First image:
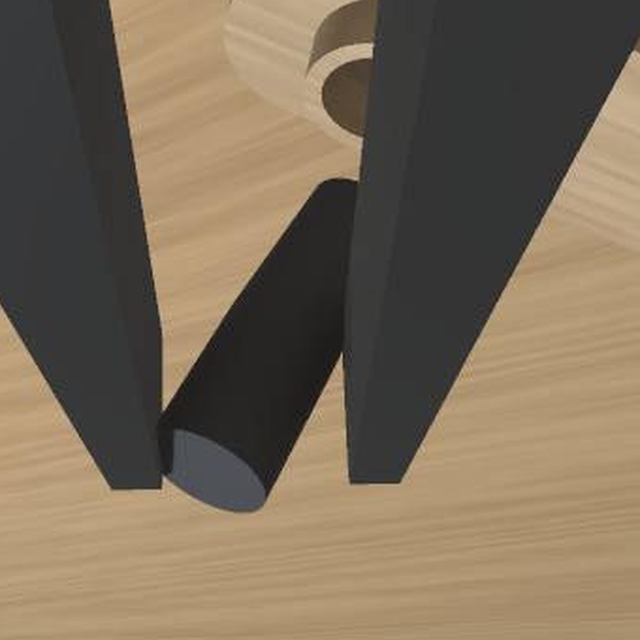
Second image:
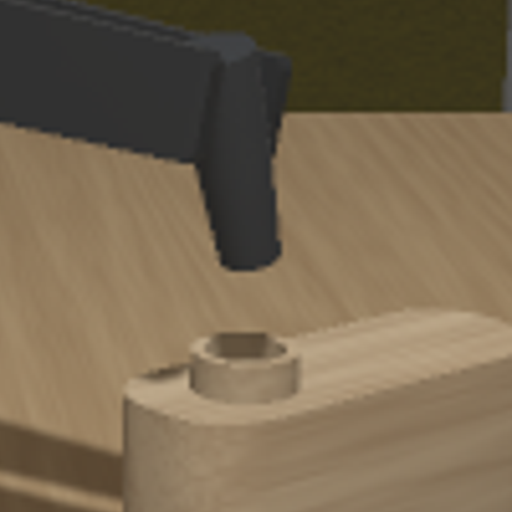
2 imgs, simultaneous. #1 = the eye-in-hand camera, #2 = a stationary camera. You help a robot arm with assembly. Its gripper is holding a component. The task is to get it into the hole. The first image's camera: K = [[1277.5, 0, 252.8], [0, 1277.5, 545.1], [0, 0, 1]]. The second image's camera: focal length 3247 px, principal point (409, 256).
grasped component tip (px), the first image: (354, 213)
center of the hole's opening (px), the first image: (378, 101)
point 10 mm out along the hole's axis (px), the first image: (364, 172)
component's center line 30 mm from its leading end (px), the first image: (232, 424)
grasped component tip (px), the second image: (250, 257)
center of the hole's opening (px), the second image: (245, 348)
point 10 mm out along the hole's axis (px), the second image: (247, 289)
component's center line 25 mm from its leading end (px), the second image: (225, 114)
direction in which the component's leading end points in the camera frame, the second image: [0.13, 0.88, 0.45]
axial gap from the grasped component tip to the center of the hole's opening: 15.3 mm
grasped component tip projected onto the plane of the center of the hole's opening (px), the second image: (247, 349)
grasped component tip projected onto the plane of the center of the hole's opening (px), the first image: (376, 103)
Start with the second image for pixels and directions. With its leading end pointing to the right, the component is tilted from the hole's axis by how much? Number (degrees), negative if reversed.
+11
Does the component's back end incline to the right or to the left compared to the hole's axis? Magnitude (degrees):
left, 11°
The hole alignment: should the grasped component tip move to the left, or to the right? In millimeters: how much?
left, 0.2 mm
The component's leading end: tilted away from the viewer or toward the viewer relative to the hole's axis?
away
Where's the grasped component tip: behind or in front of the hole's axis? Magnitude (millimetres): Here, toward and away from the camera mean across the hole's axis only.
in front, 0.3 mm
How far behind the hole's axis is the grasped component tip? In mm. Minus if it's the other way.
-0.3
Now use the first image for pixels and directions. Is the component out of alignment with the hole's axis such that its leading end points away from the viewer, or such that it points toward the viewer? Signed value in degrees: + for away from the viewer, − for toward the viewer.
+4
